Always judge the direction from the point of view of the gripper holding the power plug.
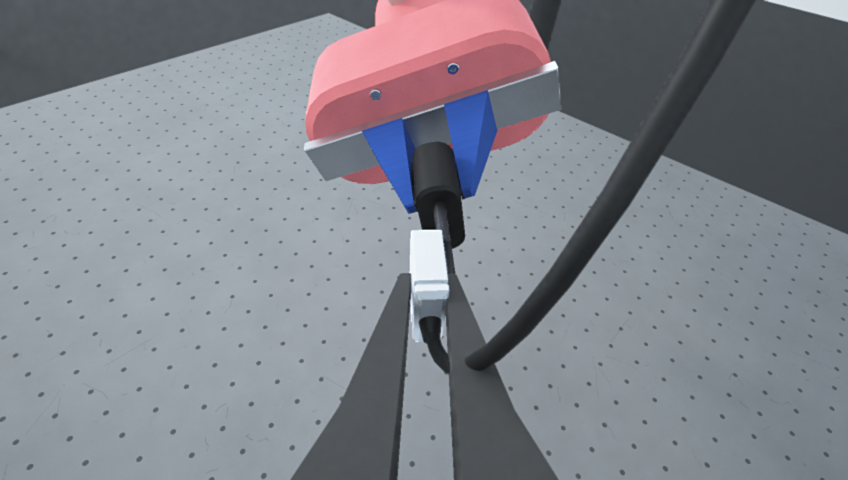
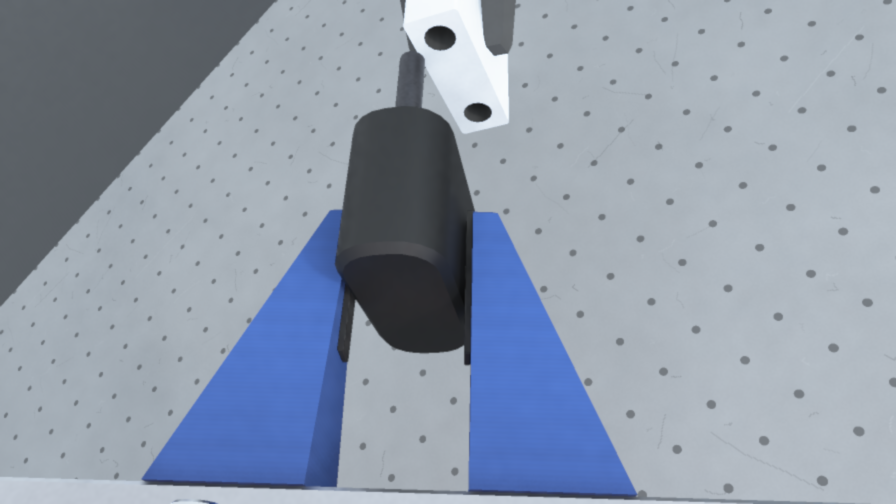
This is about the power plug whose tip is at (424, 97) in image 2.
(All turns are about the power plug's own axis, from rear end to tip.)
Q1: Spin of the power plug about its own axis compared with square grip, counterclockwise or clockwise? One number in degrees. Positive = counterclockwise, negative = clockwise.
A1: 10
